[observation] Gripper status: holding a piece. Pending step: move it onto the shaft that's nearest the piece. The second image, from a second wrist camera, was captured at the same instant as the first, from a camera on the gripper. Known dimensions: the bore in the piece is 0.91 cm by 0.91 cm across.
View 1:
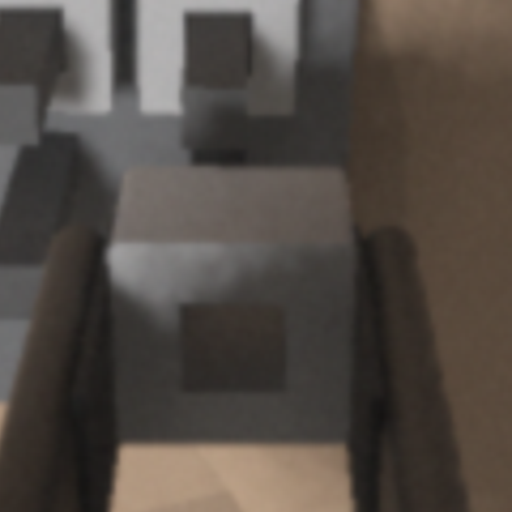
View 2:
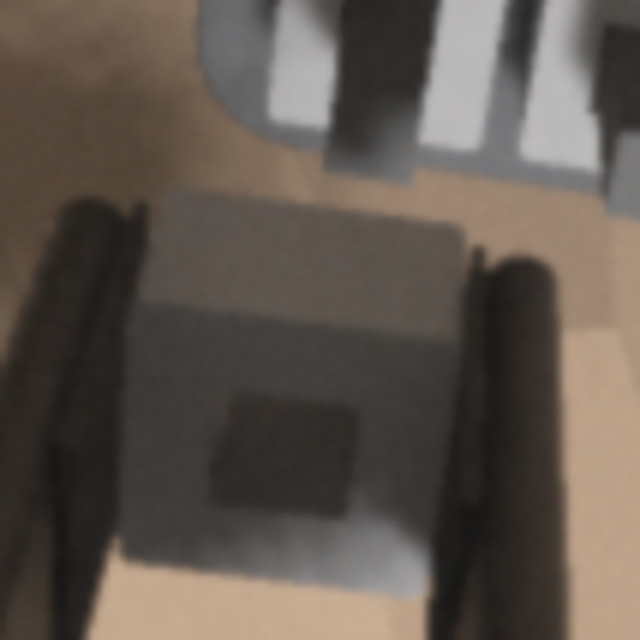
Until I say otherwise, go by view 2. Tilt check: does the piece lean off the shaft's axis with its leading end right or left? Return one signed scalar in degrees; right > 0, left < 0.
0

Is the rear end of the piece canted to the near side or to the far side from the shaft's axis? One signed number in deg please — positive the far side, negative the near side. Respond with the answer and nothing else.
2

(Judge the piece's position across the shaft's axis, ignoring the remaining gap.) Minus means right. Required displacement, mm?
-3 mm

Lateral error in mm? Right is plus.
-3 mm
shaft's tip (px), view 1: [213, 119]
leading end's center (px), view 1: [235, 263]
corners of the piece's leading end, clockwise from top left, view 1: [124, 165], [346, 166], [339, 354], [131, 354]
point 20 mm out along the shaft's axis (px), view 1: [209, 200]
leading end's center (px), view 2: [303, 332]
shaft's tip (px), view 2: [372, 137]
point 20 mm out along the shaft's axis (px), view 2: [357, 245]
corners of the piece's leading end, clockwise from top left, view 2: [163, 182], [469, 223], [430, 469], [149, 434]
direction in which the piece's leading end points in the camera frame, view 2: [0.01, -0.59, 0.81]
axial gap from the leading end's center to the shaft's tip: 33 mm
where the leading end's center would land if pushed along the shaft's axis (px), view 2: [338, 137]
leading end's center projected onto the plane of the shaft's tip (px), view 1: [238, 116]
